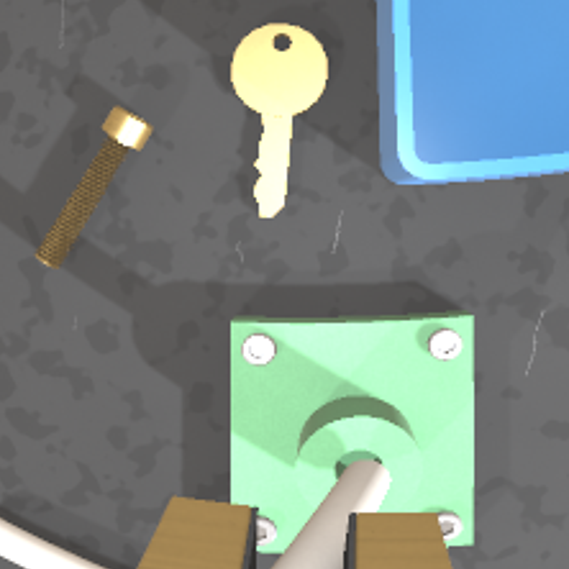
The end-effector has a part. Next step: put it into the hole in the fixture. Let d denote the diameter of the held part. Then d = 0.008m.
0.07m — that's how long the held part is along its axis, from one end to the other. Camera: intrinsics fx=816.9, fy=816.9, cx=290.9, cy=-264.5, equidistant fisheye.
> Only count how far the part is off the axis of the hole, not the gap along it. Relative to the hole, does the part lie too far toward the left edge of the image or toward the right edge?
It lies too far toward the right edge.

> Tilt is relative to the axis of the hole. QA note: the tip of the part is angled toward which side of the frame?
Right

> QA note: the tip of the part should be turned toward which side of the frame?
Left

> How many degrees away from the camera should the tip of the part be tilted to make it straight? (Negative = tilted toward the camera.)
-2°

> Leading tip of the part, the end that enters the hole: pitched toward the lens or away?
Away

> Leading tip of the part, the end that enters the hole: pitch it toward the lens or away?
Toward the lens
